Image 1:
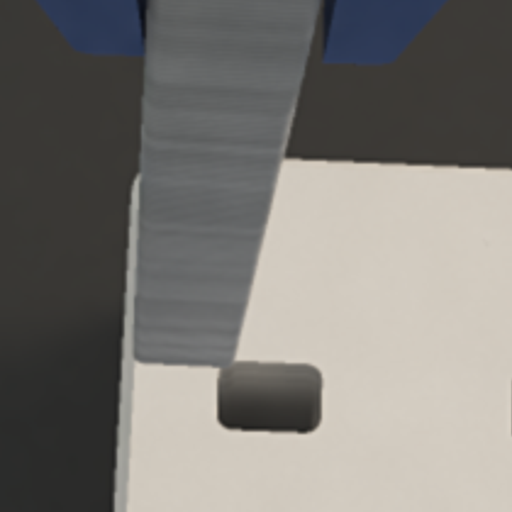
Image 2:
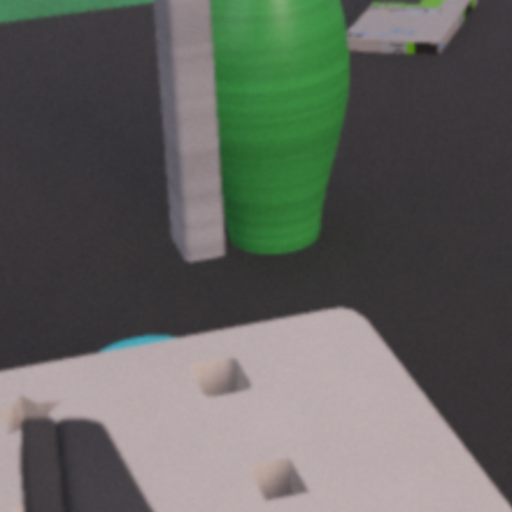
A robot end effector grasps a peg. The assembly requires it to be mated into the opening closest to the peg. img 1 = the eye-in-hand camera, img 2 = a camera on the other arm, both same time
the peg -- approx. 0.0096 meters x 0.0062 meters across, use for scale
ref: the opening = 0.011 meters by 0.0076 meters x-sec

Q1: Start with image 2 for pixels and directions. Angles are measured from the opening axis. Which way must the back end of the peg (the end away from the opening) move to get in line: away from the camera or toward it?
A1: Away from the camera
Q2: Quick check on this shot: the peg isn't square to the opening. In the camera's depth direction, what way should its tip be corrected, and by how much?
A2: Toward the camera, 3°
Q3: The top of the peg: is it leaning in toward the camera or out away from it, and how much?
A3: In toward the camera, 3 degrees
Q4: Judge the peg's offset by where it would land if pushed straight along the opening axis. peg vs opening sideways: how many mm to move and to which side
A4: 1.7 mm, right
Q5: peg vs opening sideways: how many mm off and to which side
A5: 1.7 mm, left
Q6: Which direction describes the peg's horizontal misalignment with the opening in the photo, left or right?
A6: Left
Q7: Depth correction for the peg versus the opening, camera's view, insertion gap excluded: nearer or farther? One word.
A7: nearer
